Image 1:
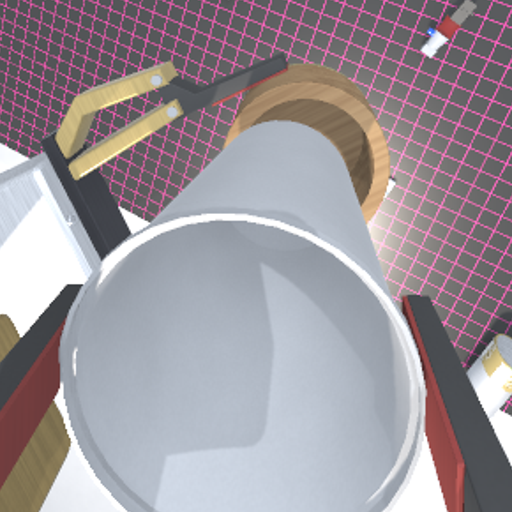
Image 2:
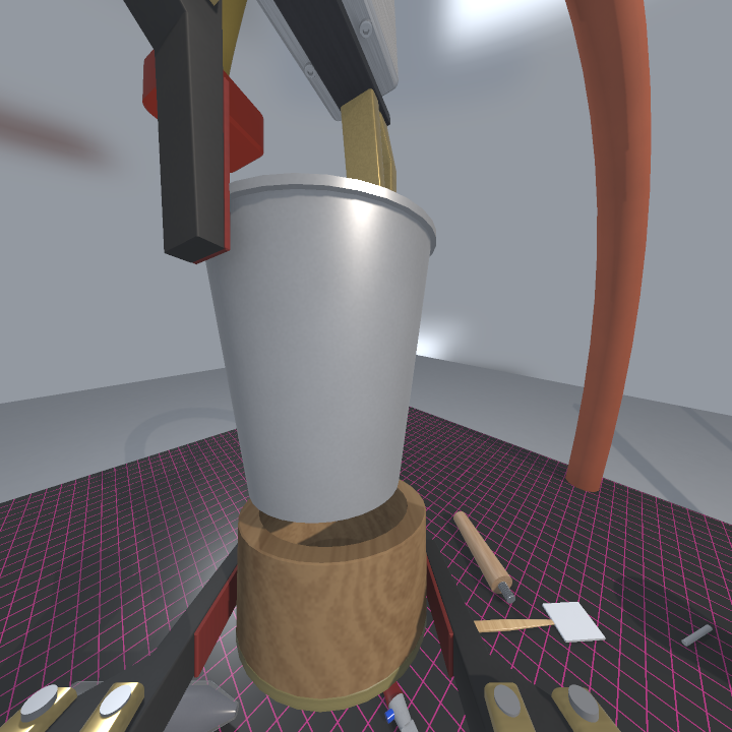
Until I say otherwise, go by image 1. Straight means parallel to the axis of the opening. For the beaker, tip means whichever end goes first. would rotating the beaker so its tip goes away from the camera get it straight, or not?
yes
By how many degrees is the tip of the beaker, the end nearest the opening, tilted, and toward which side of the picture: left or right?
4.6° to the right
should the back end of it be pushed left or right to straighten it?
right
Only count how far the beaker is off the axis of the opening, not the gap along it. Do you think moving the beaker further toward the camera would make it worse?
No
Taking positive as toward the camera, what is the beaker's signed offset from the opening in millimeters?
-2.1 mm
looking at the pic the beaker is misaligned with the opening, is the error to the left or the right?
to the left
